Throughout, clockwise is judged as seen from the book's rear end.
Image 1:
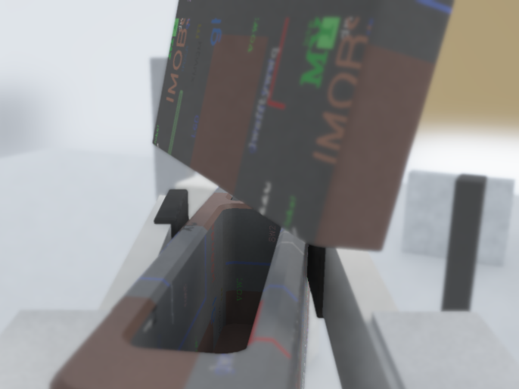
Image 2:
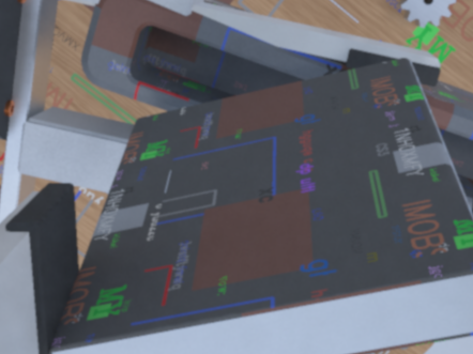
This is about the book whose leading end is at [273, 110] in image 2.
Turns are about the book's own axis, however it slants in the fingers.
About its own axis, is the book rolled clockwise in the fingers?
no
